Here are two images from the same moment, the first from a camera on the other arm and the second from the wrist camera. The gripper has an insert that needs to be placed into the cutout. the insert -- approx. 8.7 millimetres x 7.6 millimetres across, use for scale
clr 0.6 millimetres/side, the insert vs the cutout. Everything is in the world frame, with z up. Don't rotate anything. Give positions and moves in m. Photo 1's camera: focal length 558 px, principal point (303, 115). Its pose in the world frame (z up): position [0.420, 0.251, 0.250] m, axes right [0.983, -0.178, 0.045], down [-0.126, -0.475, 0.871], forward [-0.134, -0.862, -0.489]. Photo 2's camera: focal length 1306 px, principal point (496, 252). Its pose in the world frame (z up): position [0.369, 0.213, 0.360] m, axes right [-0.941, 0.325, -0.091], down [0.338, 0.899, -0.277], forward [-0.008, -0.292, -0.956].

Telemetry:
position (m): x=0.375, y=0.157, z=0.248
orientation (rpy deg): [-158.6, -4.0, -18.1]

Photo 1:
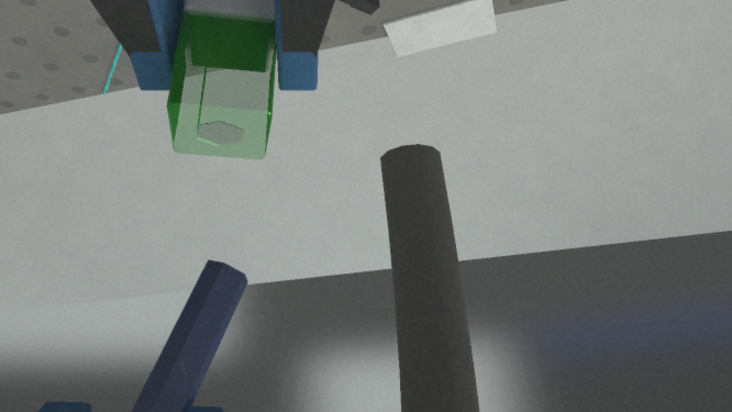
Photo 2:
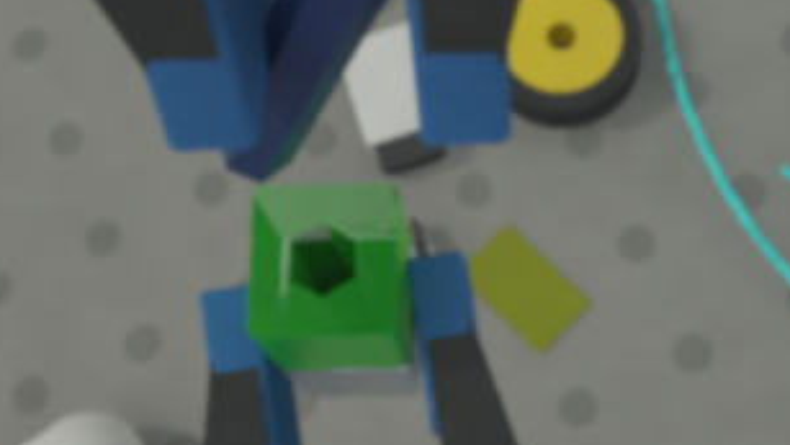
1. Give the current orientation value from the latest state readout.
[-158.6, -4.0, -18.1]
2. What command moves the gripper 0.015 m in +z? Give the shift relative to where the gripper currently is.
x=0.000, y=0.000, z=0.015
